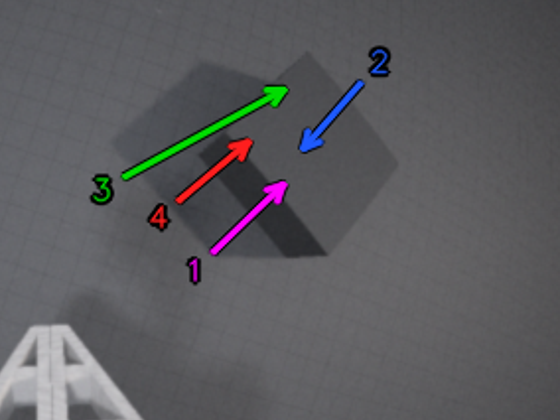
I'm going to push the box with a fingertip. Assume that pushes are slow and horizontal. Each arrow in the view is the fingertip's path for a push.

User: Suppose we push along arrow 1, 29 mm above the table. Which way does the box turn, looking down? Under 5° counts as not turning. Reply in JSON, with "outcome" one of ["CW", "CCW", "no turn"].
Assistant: {"outcome": "no turn"}
